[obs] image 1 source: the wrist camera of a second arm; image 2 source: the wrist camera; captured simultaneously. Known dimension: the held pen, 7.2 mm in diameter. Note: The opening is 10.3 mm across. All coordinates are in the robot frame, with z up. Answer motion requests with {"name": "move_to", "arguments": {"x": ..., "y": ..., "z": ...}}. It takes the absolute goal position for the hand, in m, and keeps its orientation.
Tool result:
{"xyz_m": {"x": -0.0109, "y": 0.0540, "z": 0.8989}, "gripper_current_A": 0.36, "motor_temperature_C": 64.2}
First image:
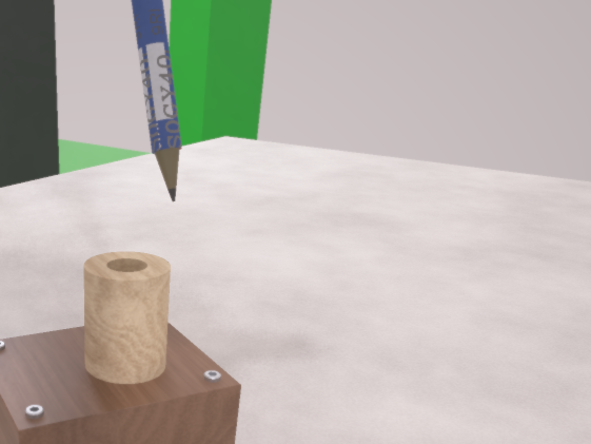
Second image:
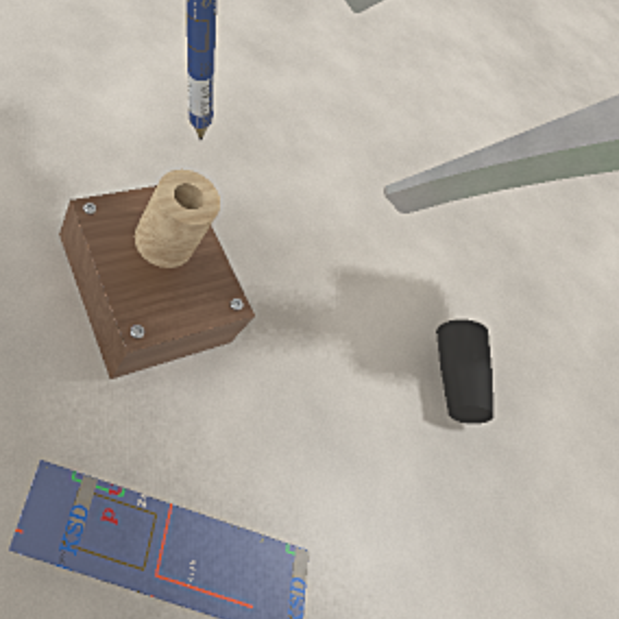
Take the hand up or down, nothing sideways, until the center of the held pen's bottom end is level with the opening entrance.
{"name": "move_to", "arguments": {"x": -0.0109, "y": 0.0540, "z": 0.8832}}
